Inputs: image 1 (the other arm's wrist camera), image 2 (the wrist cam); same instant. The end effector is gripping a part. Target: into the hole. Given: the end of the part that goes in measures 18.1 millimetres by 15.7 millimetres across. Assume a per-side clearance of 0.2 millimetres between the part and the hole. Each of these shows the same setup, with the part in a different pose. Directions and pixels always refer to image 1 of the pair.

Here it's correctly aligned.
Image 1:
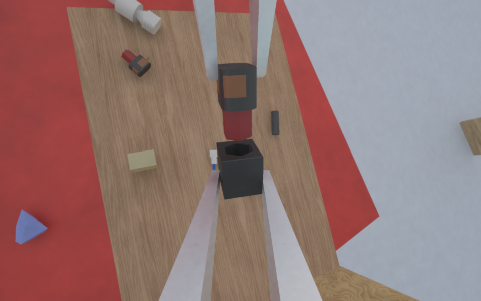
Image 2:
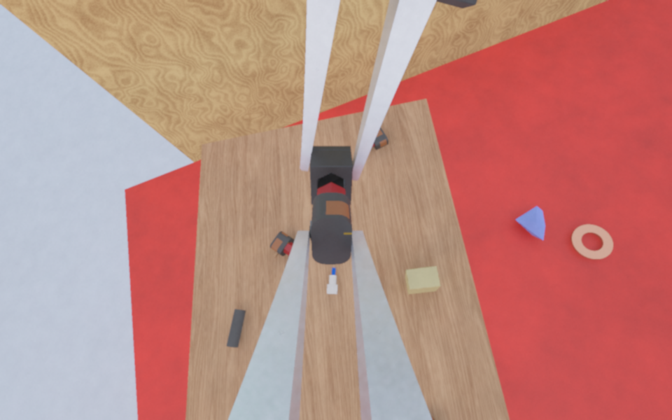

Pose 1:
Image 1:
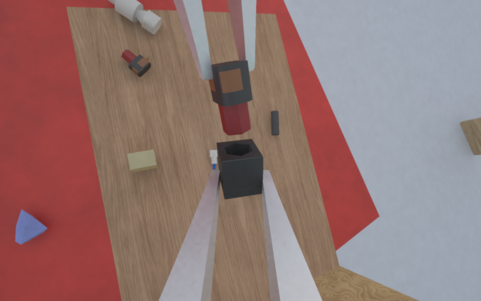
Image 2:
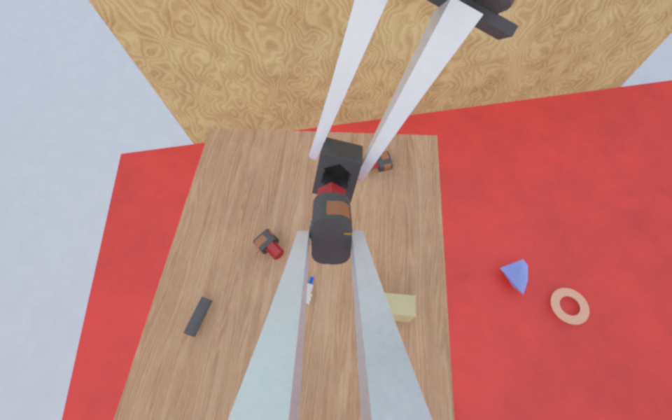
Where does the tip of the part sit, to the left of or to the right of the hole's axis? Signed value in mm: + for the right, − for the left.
0
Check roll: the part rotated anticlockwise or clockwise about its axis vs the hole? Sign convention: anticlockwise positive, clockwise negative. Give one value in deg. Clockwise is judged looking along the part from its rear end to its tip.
11
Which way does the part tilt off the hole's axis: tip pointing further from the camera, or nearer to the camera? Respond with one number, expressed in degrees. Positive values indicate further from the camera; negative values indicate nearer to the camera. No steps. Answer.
-2
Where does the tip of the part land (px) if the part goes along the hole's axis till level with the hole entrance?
[237, 144]
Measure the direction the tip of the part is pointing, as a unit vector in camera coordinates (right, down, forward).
[0.15, 0.90, 0.41]
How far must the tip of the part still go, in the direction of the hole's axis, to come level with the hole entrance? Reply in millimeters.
10 mm
